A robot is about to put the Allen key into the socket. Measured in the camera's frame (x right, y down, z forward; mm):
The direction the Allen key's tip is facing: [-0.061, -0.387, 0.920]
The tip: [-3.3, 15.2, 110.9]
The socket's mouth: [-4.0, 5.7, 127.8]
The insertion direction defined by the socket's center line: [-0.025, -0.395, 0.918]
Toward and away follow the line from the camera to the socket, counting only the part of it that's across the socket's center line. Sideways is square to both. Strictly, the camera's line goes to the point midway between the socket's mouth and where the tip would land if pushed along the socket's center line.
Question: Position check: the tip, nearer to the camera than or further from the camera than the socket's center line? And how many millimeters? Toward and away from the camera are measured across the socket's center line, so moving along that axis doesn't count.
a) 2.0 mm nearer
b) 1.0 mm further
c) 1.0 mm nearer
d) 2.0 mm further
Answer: d

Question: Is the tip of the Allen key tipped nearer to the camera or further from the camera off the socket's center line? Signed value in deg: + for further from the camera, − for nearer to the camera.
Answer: 0.5

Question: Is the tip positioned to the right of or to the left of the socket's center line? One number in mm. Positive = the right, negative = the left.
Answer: 0.3

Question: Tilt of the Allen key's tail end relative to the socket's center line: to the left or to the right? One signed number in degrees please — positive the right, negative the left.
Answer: 2.0
